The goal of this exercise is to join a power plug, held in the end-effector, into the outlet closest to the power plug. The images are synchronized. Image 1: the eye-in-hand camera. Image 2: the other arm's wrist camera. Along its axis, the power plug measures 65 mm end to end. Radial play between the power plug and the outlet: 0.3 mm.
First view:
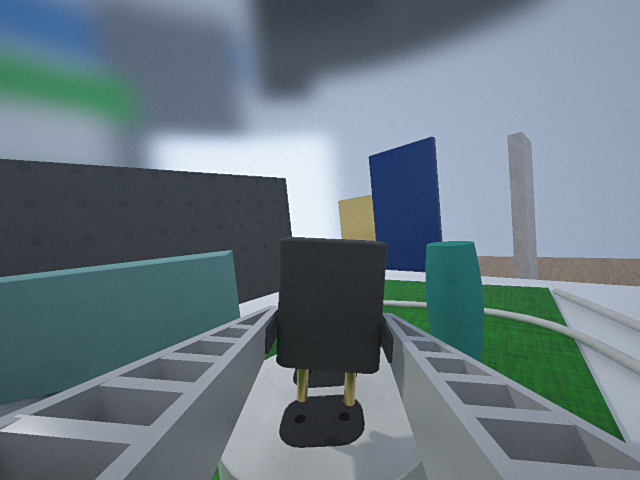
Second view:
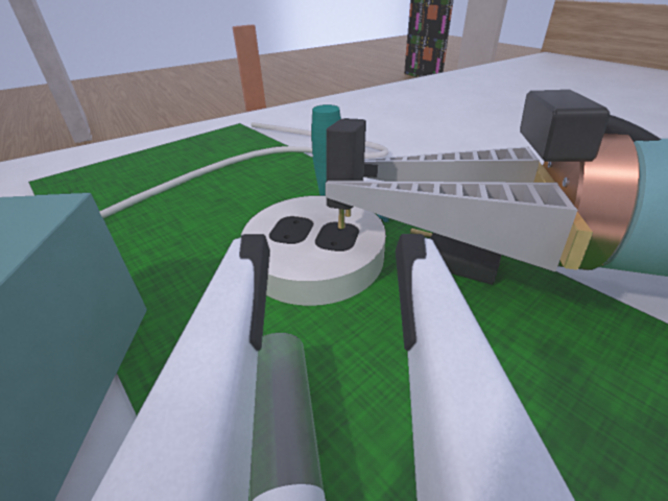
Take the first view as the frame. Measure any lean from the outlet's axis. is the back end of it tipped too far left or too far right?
right

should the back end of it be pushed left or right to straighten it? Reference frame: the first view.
left

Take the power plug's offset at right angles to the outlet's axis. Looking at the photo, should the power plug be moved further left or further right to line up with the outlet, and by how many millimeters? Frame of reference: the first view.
Further left, 2.0 mm

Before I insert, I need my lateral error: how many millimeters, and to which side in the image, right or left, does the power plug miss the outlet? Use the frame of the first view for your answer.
2.0 mm, right

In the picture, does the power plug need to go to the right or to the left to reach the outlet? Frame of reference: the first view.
It needs to go to the left.

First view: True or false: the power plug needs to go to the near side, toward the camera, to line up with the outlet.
False

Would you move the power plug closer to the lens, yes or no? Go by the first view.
No

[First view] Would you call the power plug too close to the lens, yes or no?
Yes
